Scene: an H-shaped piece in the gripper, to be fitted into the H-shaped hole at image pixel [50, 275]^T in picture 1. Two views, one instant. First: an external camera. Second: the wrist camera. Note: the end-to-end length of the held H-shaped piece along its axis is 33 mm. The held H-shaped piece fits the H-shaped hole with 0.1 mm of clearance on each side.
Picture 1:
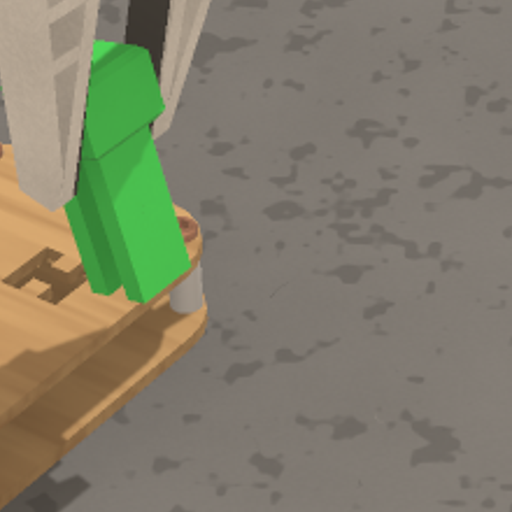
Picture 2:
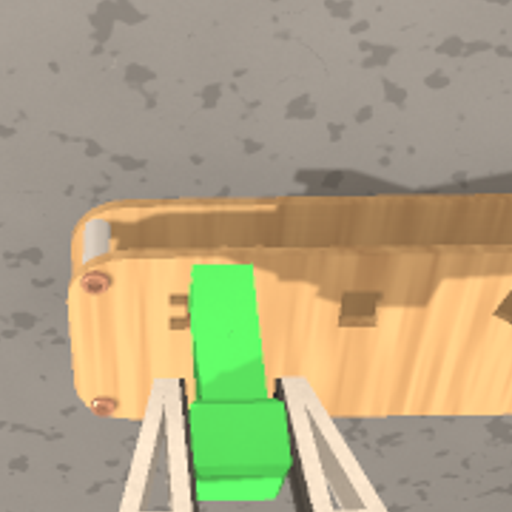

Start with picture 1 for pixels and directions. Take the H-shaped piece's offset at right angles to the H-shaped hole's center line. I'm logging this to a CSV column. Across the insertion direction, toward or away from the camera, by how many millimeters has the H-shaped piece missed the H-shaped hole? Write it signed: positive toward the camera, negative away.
16.0

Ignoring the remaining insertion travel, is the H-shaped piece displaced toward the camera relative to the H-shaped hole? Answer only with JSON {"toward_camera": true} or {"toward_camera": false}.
{"toward_camera": true}

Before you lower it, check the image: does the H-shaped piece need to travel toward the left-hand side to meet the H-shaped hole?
Yes

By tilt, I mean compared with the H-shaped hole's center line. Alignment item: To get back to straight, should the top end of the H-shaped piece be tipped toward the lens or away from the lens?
The top end should be tipped 8.8° toward the lens.

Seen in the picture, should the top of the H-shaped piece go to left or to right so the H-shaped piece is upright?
right
